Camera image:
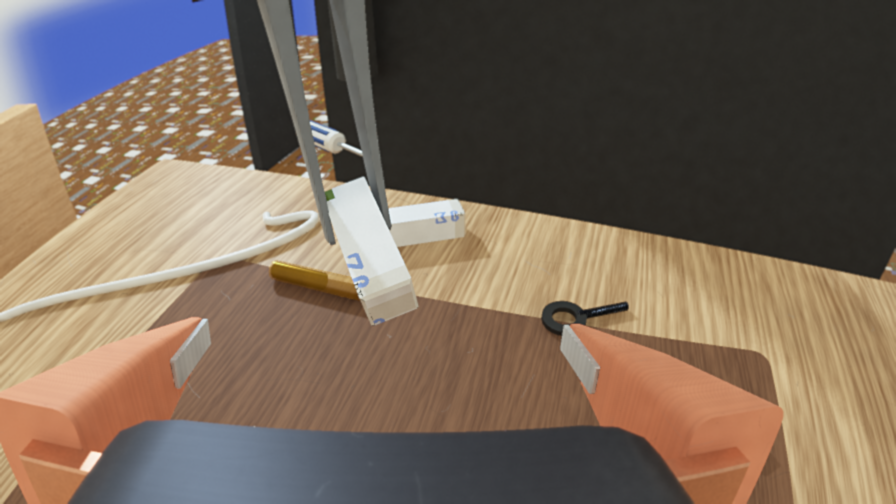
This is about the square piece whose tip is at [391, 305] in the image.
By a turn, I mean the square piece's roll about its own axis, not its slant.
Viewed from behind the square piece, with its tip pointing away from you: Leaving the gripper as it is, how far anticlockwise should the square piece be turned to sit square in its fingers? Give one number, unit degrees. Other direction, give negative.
10.0
